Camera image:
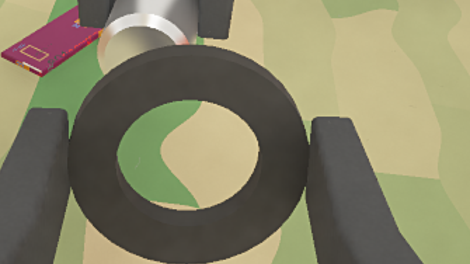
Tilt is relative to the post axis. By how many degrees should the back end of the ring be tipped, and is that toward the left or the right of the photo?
7°, toward the left.
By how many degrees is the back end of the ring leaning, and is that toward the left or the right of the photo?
7°, toward the right.
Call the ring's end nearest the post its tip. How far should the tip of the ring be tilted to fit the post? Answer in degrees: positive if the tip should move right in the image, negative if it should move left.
+7°
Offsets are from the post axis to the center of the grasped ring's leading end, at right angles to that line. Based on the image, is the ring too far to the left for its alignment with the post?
No
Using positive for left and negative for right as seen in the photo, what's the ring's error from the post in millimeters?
-13.1 mm
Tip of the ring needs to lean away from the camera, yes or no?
No
